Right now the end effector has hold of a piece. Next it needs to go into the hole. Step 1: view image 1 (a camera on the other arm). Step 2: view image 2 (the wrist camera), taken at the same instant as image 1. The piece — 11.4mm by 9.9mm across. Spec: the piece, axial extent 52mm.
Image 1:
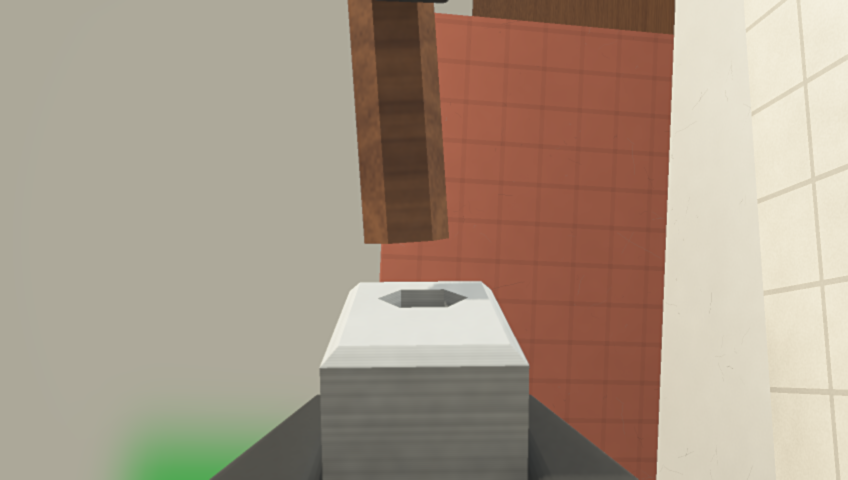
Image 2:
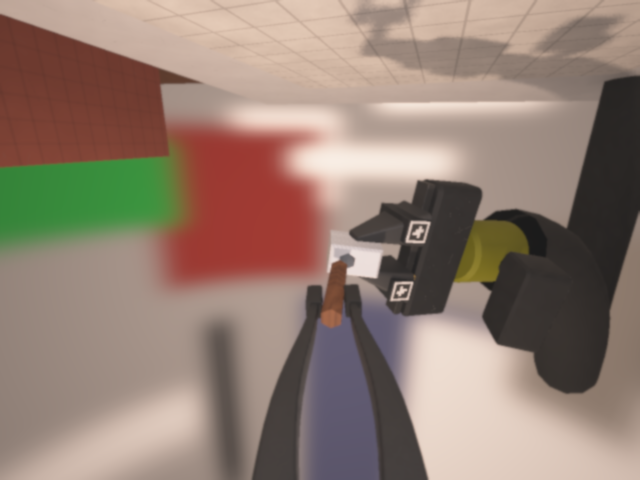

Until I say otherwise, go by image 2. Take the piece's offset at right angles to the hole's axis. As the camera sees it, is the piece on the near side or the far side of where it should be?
the far side

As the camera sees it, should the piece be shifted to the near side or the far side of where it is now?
the near side

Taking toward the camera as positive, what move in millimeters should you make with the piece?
0.7 mm

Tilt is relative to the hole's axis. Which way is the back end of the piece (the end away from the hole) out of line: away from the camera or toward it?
Away from the camera

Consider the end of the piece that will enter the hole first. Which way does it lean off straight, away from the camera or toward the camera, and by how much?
Toward the camera, 2°

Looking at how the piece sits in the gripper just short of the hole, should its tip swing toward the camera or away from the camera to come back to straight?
Its tip should swing 2° away from the camera.

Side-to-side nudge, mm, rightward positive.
5.3 mm

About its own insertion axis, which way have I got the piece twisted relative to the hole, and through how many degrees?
Counterclockwise, through 6 degrees.

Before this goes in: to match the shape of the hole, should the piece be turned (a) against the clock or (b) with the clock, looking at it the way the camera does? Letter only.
b

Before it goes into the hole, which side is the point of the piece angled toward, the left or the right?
It's angled toward the right.

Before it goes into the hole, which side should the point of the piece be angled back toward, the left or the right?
It should be angled back toward the left.
